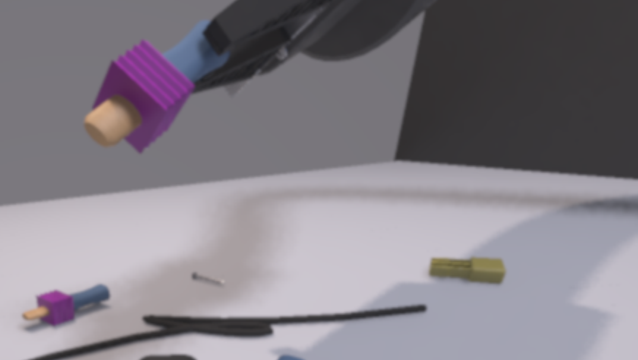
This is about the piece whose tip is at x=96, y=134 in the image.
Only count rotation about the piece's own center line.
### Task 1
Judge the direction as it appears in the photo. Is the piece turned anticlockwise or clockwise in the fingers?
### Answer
Anticlockwise
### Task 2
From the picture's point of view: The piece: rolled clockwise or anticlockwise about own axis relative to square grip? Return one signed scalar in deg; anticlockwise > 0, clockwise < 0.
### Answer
9
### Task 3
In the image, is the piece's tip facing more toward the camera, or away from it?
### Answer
Toward
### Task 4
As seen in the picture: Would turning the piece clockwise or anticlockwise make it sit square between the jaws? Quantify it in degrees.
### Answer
Clockwise, 9 degrees
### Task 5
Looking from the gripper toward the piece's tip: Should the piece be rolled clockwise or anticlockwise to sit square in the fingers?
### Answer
Anticlockwise
